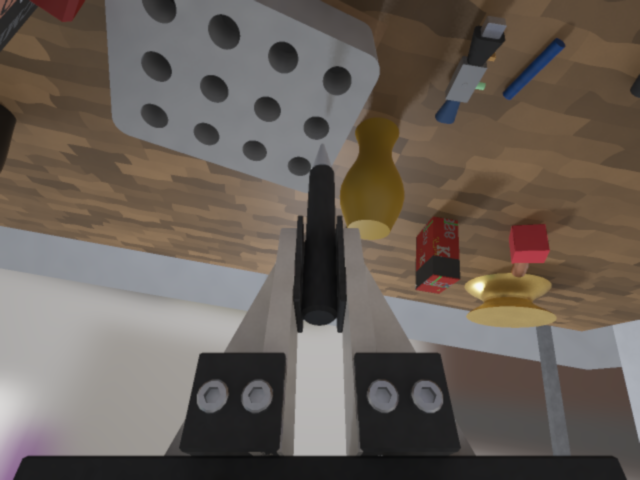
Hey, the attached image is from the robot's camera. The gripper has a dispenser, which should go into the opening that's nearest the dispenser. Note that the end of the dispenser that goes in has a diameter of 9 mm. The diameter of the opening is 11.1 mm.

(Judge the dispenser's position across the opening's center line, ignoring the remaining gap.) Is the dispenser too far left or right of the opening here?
right

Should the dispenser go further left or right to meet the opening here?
left

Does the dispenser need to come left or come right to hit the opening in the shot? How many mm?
Left, 3 mm

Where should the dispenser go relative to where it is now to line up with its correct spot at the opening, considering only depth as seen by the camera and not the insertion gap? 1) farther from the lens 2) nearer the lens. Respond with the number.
2

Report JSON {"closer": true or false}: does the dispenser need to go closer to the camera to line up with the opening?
{"closer": true}

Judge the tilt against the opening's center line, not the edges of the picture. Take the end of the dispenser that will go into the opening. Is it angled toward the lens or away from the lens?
Away from the lens

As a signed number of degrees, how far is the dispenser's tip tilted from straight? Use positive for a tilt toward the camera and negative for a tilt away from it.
-1.6°
